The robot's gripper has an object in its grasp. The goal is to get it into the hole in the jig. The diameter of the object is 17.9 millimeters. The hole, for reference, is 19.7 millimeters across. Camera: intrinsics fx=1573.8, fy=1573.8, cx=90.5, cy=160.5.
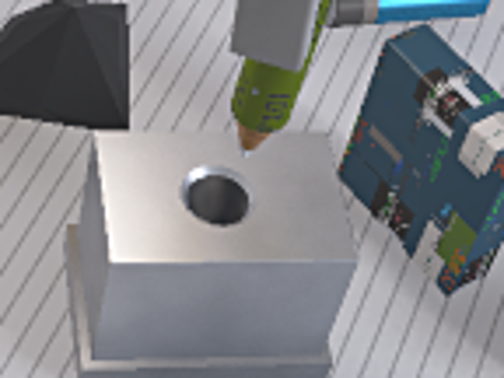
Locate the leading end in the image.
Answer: (244, 155)
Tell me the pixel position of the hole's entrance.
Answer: (218, 195)
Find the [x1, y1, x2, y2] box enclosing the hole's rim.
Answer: [186, 170, 250, 221]
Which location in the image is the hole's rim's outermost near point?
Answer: (211, 219)
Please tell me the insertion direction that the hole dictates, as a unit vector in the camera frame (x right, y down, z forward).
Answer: [-0.11, 0.64, 0.76]
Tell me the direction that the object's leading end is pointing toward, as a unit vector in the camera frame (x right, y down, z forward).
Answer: [-0.14, 0.61, 0.78]
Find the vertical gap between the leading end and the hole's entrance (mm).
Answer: 10.7
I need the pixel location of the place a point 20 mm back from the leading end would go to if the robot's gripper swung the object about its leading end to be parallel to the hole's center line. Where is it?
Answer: (256, 111)
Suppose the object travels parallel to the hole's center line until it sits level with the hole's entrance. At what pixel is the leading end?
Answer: (238, 177)
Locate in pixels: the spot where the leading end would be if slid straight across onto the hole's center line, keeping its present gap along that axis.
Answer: (224, 173)
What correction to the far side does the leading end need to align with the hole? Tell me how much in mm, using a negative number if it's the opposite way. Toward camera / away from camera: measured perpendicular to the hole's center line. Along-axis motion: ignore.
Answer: -9.3
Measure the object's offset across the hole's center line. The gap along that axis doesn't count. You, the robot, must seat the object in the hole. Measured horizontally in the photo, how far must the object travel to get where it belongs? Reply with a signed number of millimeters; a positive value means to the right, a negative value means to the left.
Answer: -4.3 mm
